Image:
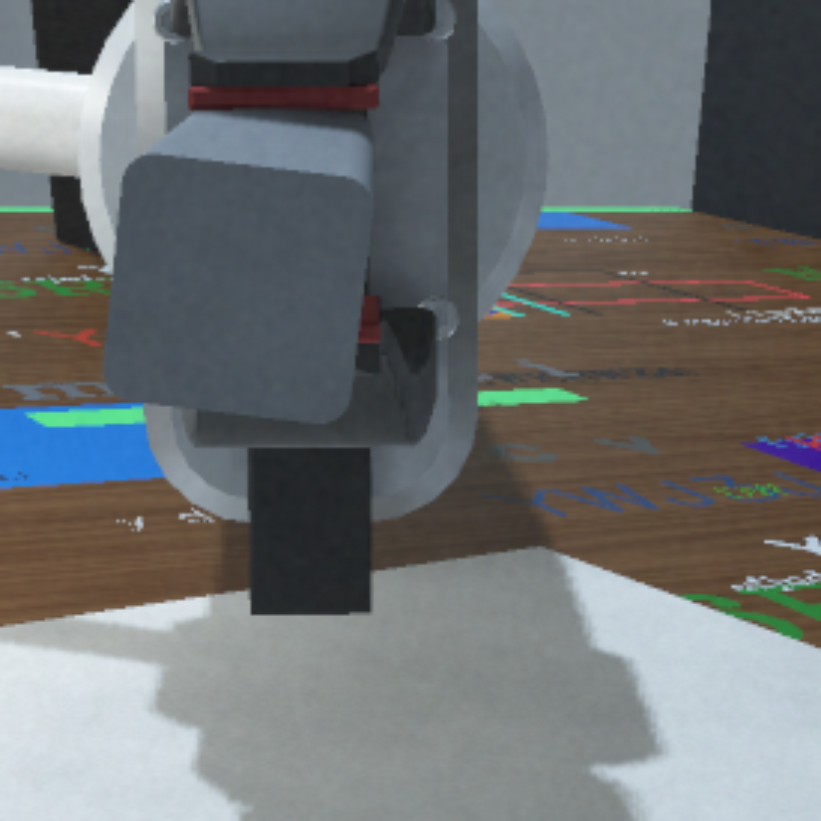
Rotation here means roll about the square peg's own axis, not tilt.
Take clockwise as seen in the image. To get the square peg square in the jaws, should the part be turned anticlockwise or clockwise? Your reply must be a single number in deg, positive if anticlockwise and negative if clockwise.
7.4

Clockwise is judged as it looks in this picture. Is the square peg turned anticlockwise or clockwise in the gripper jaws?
Clockwise
